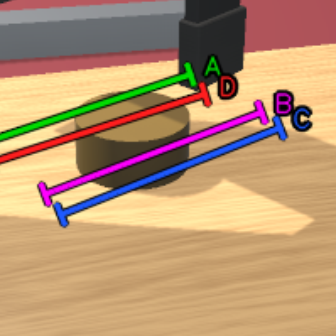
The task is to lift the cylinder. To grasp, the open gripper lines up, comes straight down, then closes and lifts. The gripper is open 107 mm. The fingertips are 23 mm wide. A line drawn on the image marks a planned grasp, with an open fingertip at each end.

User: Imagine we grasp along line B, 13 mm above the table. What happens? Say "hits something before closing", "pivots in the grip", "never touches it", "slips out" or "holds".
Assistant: holds
